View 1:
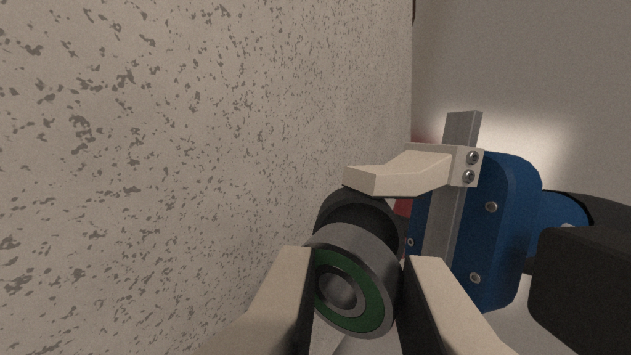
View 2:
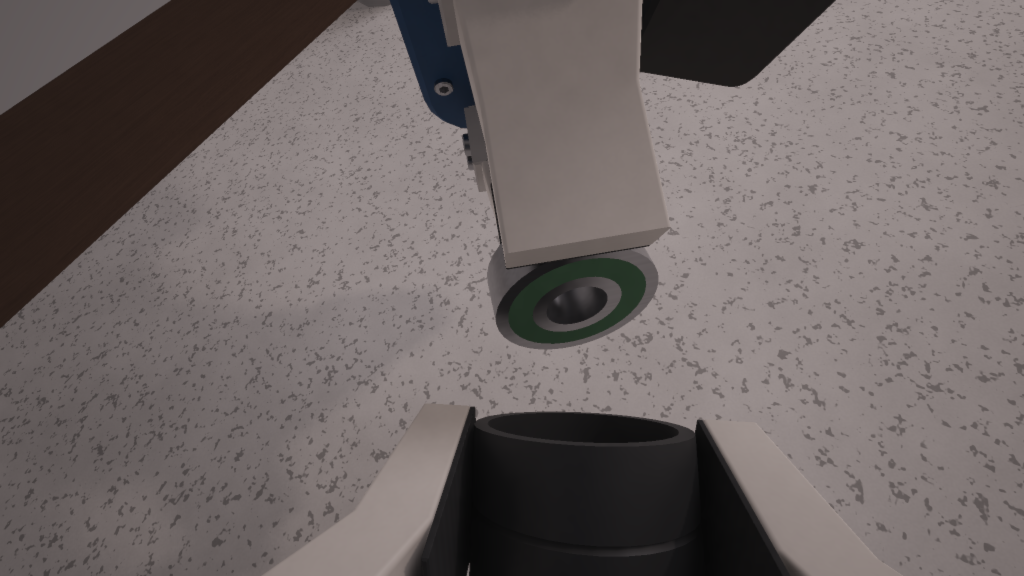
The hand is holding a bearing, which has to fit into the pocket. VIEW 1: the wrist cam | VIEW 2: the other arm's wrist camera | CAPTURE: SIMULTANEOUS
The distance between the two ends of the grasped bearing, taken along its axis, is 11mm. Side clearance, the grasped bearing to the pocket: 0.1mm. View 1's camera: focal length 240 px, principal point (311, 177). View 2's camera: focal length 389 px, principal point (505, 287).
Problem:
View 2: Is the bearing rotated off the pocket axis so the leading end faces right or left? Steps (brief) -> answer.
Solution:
Leading end at (577, 306)
10 mm back along its center line: (562, 267)
If it were straight, that would be at (576, 255)
The difference has a component of 14.1 px left
At about 5.05 px/mm, that's 14.1 / 5.05 = 2.8 mm
Its rear end leans asin(2.8 / 10) = 16° that way, so its leading end points right
Final answer: right

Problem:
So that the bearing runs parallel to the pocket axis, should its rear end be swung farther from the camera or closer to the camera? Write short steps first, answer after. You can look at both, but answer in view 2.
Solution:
If it were straight, the bearing would be seen about 98° from end-on
It's seen about 122° from end-on
Its rear end leans 122 - 98 = 24° farther from the camera, so its leading end points closer to the camera
Final answer: closer

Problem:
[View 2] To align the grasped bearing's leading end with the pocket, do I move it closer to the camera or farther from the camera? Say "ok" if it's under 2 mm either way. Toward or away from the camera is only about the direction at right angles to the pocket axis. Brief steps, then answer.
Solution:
View 2: leading end at (577, 306), pocket at (579, 424)
View 1: leading end at (352, 268), pocket at (357, 241)
Let g be the gap along the axis, d the offset away from view 2's camera, and s the offset to the right in view 2
s ≈ 0.0 mm
In view 2 it looks 21.2 mm out along the axis: 0.99 g + 0.14 d = 21.2
In view 1 it looks -2.6 mm across the axis (right is positive): -0.94 d + 0.34 s = -2.6
Solving: g = 21.0 mm, d = 2.8 mm
Final answer: closer

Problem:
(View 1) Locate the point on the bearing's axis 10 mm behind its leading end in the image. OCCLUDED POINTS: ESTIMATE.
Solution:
(337, 290)

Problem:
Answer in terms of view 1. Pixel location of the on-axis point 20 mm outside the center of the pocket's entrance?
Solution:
(361, 268)

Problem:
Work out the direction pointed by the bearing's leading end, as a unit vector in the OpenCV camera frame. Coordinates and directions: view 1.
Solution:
[0.55, -0.33, 0.76]

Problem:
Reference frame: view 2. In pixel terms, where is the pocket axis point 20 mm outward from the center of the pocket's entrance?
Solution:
(577, 310)

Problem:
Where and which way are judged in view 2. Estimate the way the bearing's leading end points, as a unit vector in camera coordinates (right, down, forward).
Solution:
[0.19, 0.77, -0.61]

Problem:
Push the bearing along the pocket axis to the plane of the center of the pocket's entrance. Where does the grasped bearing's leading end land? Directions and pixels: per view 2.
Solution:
(579, 422)

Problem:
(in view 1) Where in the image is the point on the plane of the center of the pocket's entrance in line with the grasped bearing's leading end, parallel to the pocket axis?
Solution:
(350, 240)
